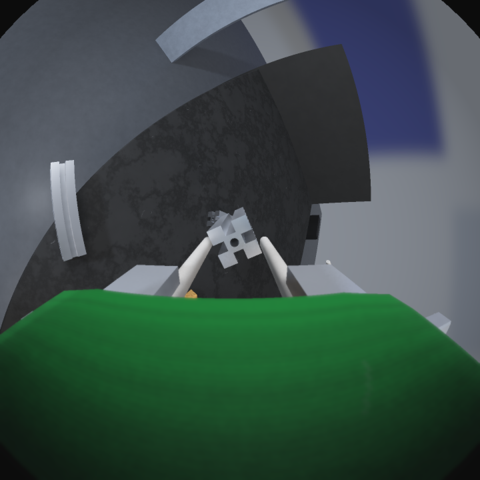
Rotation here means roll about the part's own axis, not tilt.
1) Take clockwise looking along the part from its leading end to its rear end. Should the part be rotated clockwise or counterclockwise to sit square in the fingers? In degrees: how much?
23 deg counterclockwise
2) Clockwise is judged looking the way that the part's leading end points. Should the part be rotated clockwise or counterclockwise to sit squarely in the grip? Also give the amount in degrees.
23 deg clockwise
